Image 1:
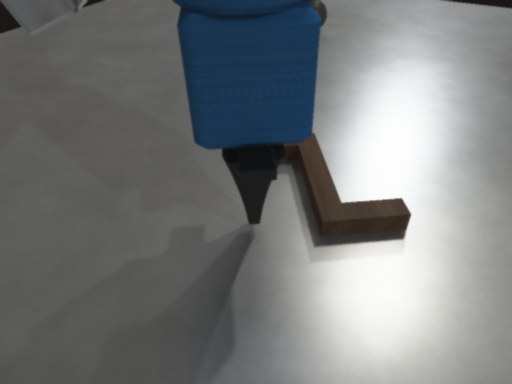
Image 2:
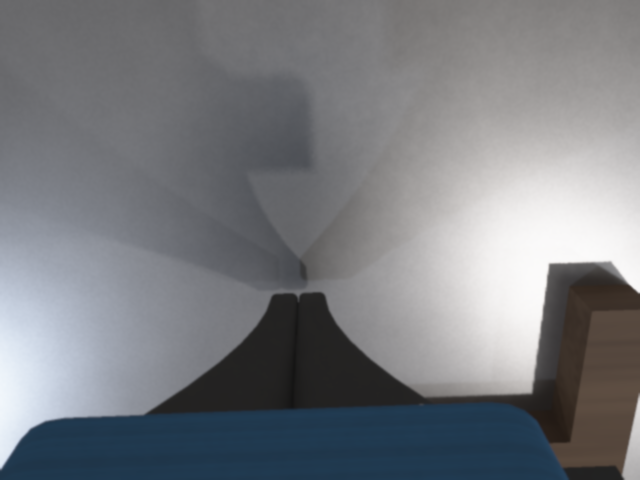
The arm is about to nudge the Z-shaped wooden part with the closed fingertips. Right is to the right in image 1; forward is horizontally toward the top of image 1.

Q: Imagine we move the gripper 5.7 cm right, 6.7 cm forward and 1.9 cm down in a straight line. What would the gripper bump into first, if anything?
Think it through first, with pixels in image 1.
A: Path of the gripper's tip: (253, 218) to (326, 176)
Height above the table: 0.7 cm to -1.2 cm
After 3.4 cm, a finger hits the table at (280, 195).
Answer: The table
